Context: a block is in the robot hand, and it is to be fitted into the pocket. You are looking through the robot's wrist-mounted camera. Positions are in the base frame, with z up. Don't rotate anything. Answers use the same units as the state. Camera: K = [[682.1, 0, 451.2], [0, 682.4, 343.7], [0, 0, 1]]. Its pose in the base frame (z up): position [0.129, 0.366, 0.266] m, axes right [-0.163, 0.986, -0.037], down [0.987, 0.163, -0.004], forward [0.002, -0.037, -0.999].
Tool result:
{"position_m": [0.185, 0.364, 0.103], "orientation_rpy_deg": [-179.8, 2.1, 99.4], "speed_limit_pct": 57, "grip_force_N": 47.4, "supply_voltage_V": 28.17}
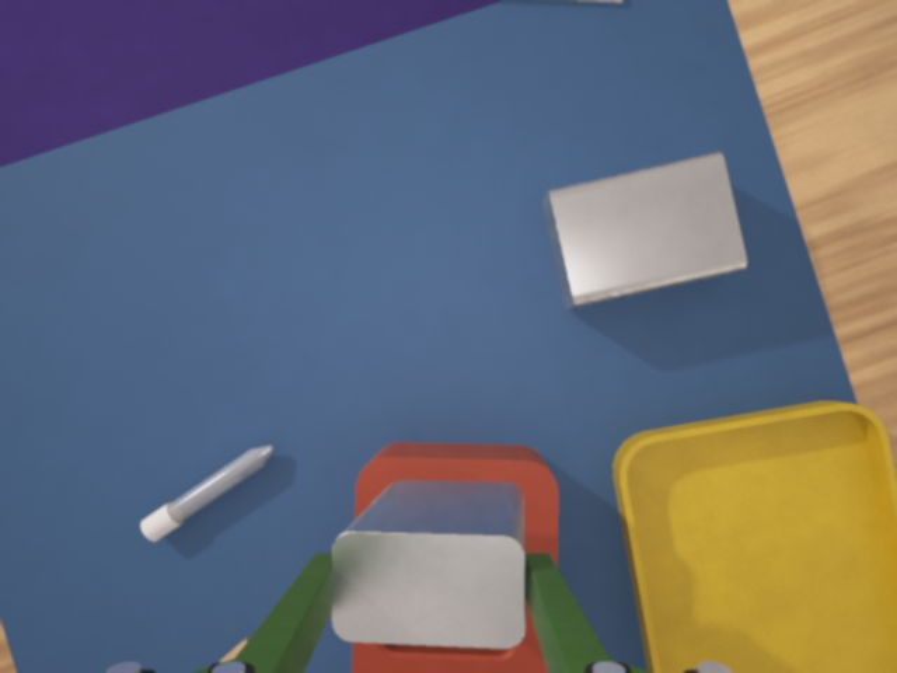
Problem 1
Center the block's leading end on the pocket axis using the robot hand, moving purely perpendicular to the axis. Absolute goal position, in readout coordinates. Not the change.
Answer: [0.221, 0.367, 0.103]
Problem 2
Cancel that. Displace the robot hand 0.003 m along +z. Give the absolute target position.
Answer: [0.185, 0.364, 0.106]
